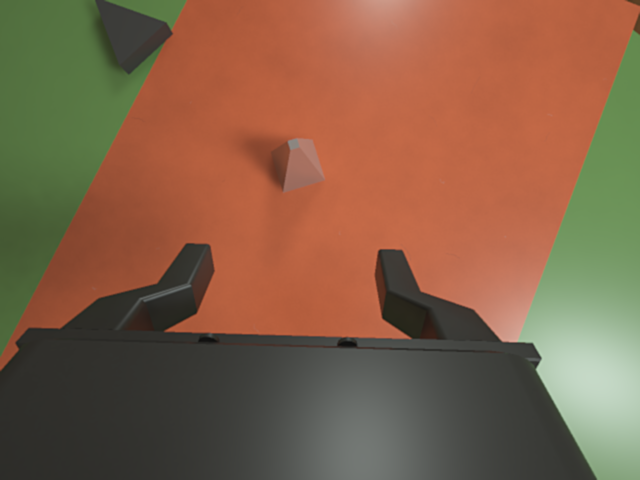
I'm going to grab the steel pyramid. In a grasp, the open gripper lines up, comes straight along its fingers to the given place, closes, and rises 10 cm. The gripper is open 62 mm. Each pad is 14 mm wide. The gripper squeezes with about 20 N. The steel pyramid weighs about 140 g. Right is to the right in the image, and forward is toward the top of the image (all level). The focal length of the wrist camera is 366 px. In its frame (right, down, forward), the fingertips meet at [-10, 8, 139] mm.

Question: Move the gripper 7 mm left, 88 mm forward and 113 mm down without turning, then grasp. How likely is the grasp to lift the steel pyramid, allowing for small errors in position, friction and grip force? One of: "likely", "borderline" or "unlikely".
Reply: borderline

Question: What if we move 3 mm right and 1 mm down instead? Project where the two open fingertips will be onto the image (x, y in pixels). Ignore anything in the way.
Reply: [221, 259] and [382, 263]

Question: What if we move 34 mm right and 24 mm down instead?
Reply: [304, 262] and [443, 266]
